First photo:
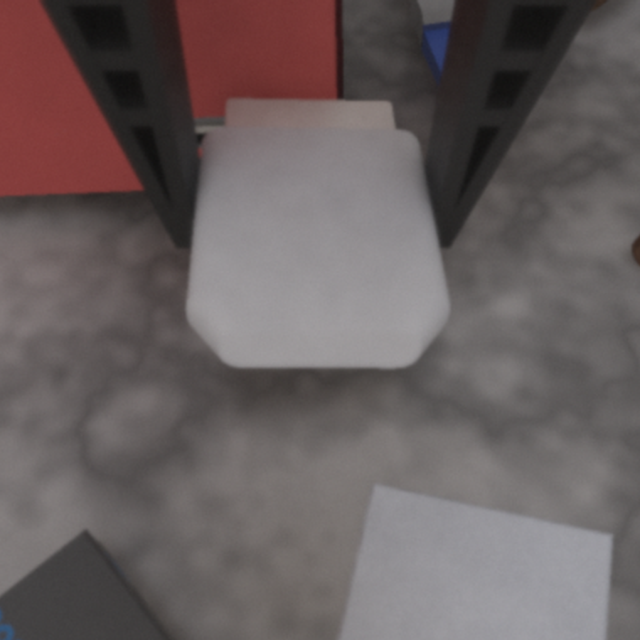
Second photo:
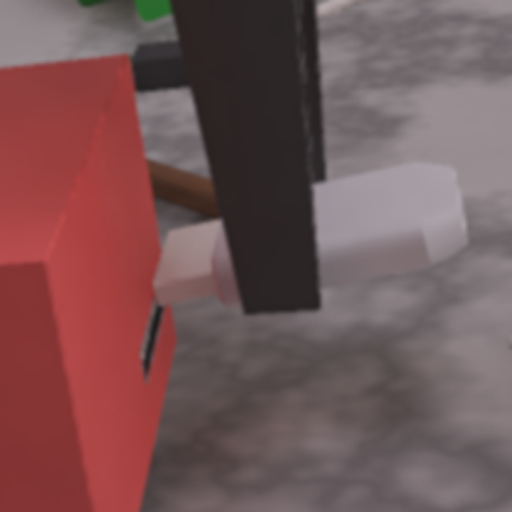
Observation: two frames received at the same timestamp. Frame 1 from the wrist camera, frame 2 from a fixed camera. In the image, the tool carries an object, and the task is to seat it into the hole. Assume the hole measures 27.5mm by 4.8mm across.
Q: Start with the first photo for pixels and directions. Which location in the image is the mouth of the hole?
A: (224, 132)
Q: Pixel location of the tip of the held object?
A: (308, 111)
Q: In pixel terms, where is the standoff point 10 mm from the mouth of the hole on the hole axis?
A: (221, 175)
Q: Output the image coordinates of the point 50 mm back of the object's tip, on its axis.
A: (320, 343)
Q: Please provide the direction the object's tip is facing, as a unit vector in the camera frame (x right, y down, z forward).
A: [-0.02, -0.82, 0.58]
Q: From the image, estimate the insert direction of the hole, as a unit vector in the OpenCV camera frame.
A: [0.00, -0.89, 0.46]
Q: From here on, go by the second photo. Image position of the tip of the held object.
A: (163, 267)
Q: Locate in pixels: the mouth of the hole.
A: (153, 328)
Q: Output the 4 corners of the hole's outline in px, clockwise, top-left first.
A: (160, 278), (164, 302), (145, 381), (140, 355)
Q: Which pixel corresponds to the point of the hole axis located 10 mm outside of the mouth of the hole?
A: (212, 324)
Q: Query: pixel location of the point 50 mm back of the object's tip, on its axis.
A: (453, 206)
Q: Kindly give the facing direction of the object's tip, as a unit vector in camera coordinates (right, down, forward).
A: [-0.92, 0.23, 0.33]
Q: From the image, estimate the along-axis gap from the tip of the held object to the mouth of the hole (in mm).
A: 1 mm
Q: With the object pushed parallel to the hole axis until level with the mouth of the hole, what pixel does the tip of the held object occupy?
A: (159, 267)
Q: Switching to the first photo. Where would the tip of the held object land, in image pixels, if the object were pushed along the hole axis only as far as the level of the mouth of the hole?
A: (308, 108)
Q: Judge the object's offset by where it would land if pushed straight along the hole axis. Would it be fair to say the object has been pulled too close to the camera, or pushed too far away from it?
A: pulled
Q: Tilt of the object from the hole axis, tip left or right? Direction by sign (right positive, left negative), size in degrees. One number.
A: -1
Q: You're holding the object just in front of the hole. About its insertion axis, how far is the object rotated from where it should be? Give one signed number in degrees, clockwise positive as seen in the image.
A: +5°
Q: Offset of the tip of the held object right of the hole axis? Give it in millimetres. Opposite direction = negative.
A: 14
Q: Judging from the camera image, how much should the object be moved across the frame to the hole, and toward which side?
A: 14 mm toward the left
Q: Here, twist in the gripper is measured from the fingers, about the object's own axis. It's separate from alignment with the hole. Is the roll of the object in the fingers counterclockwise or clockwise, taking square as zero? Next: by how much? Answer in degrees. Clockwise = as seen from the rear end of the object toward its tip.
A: clockwise, 2°
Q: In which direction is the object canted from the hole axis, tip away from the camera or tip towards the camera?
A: away
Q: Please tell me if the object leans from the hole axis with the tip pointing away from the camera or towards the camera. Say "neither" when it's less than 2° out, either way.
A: away
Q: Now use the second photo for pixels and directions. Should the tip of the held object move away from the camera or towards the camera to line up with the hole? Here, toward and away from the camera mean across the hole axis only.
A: towards
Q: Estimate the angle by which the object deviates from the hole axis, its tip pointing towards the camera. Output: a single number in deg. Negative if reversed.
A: -2
